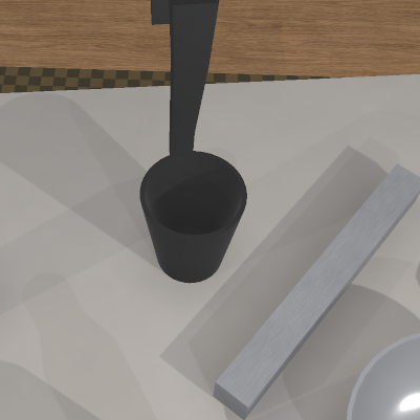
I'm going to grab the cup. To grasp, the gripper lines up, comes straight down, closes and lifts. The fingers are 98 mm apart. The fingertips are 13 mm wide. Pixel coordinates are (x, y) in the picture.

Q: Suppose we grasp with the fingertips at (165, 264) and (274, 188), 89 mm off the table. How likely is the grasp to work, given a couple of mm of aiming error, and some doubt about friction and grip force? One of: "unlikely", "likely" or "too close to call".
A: unlikely
